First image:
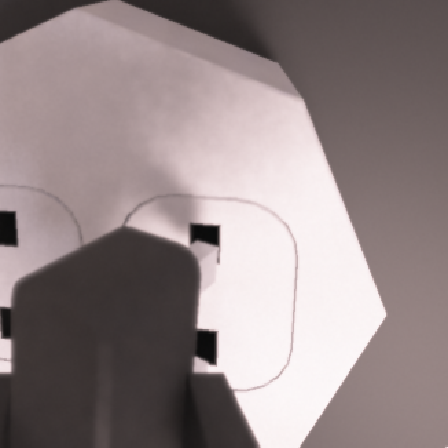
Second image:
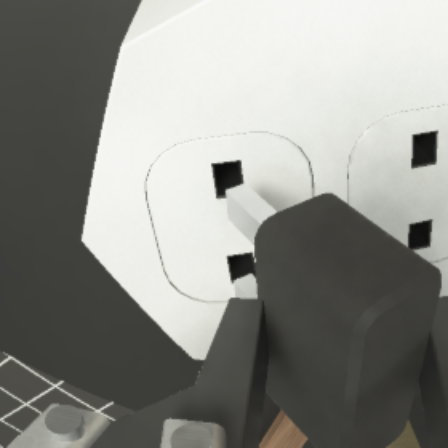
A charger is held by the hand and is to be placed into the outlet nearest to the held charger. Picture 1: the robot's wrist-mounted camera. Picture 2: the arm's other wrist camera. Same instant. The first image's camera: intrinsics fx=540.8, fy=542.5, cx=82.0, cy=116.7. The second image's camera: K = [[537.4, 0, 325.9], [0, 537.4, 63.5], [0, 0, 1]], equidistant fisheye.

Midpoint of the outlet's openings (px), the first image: [203, 296]
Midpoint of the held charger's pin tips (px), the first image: [202, 317]
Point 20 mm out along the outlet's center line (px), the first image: [200, 368]
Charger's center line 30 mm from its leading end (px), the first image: [103, 411]
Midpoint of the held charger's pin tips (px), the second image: [238, 246]
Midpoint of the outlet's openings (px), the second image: [235, 226]
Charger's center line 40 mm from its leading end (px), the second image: [384, 388]
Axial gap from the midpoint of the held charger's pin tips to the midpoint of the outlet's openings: 6.6 mm
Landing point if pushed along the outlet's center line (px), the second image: [235, 226]
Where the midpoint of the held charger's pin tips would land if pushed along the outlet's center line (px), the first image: [203, 296]
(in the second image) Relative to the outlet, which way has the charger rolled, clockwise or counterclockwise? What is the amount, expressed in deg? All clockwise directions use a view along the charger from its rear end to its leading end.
Clockwise, 2 degrees
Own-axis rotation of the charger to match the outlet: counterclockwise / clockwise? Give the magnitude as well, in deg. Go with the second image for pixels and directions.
Counterclockwise, 2 degrees
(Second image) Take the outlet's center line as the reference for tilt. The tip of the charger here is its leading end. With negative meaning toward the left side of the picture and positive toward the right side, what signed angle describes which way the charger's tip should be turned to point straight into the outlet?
+25°
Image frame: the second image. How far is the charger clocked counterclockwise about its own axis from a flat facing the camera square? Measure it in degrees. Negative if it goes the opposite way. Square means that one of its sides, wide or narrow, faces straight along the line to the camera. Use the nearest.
-28
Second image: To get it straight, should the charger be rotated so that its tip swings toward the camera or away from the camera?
Away from the camera
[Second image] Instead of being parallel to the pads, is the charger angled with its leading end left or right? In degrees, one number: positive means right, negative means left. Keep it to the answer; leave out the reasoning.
-38
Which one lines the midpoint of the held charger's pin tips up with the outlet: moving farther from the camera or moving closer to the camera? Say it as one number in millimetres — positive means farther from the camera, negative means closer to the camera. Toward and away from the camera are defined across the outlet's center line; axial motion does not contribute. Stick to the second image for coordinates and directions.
0.0
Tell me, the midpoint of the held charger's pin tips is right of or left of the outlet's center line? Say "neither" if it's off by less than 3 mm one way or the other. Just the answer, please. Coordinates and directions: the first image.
neither
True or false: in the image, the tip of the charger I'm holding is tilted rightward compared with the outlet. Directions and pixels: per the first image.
True
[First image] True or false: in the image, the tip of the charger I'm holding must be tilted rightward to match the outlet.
False
